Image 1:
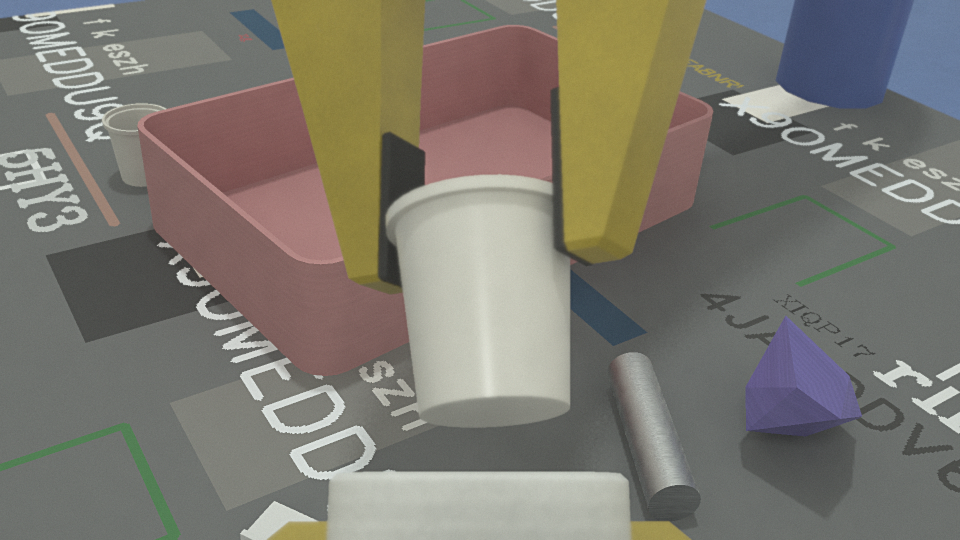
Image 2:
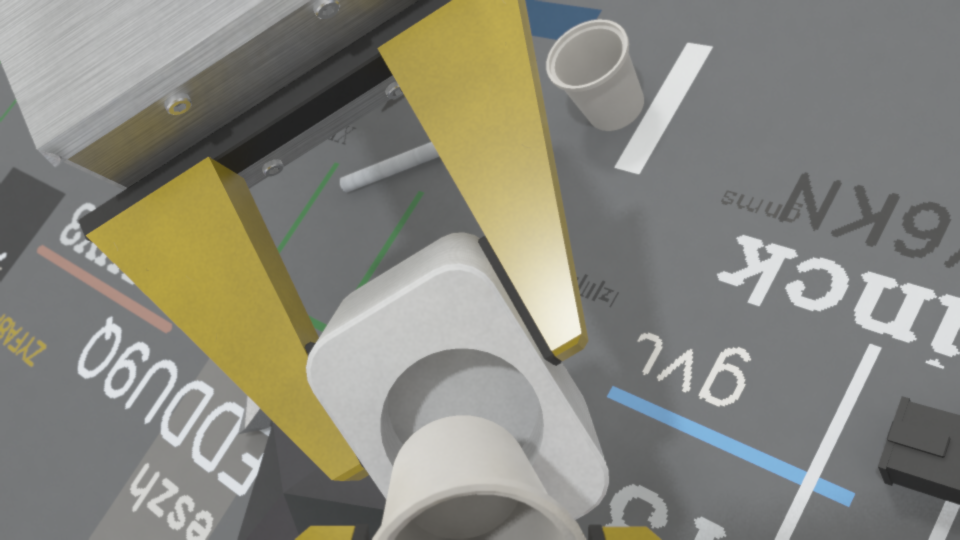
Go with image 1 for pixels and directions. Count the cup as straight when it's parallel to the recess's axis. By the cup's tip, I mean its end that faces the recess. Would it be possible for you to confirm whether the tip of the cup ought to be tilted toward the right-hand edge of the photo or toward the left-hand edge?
It ought to be tilted toward the left-hand edge.
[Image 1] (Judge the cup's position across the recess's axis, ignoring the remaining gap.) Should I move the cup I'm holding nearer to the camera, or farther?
I should move it nearer.
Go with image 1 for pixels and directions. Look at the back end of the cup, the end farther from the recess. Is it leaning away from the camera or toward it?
Away
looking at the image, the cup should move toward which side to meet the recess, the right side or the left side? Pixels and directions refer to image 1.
the left side
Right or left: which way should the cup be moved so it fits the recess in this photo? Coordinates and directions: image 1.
left
